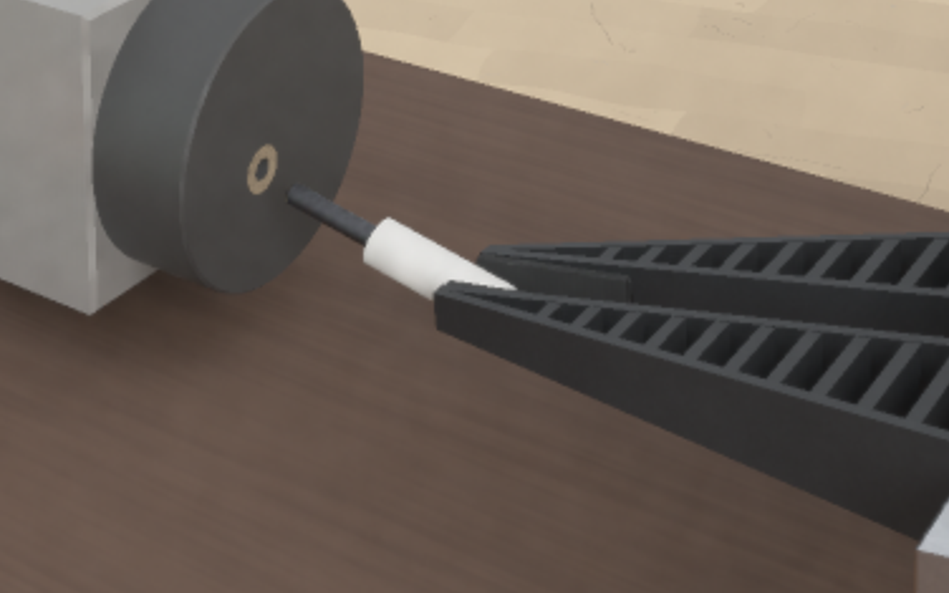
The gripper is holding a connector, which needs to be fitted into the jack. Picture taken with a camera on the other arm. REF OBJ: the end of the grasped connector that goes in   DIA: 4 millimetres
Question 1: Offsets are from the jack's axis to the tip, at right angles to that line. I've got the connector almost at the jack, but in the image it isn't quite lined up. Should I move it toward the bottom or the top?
top

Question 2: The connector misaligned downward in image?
Yes

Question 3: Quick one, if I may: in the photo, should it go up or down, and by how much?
Up, 2.1 mm

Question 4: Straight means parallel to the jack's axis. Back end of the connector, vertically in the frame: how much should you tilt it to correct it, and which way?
10.0°, up

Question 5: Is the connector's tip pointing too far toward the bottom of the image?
No

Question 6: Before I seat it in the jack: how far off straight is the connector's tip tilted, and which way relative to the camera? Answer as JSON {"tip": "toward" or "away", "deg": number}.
{"tip": "toward", "deg": 7.2}

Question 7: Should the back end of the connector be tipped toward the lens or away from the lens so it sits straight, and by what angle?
Toward the lens, 7.2°

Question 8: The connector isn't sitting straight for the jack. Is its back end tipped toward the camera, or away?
Away
